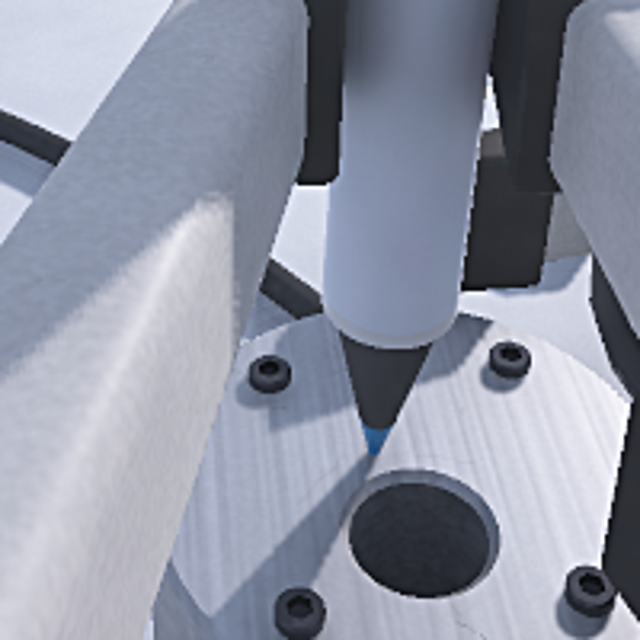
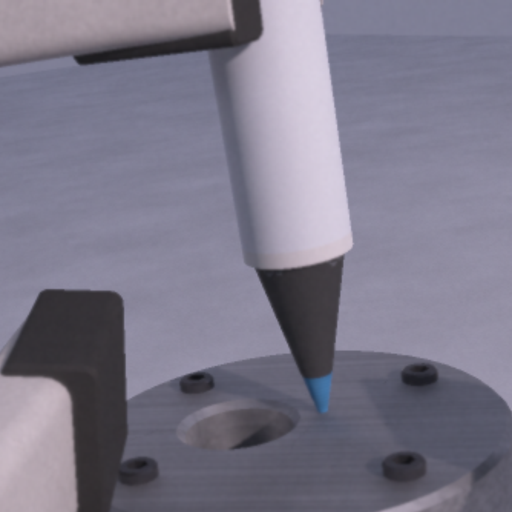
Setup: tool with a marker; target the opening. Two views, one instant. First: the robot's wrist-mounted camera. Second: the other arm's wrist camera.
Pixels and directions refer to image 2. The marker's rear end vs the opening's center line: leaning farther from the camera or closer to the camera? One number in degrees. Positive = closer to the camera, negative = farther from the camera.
0
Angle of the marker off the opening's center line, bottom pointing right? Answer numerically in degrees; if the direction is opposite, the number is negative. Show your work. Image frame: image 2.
Bottom at (322, 410)
50 mm back along its center line: (268, 60)
If it were straight, that would be at (285, 57)
The difference has a component of 17.5 px left
At about 7.69 px/mm, that's 17.5 / 7.69 = 2.3 mm
Its rear end leans asin(2.3 / 50) = 3° that way, so its bottom points right
Answer: +3
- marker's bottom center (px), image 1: (374, 450)
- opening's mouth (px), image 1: (419, 530)
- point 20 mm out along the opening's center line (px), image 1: (431, 397)
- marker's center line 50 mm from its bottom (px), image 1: (408, 109)
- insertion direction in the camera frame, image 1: [-0.02, 0.89, 0.45]
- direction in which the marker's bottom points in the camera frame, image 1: [-0.04, 0.87, 0.48]
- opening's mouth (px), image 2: (238, 423)
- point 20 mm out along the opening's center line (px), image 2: (220, 292)
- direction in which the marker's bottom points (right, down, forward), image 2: [0.17, 0.92, 0.35]
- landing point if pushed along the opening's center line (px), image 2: (322, 411)
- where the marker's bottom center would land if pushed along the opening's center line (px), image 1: (374, 451)
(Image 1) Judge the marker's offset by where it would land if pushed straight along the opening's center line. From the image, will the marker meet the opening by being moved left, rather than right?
No
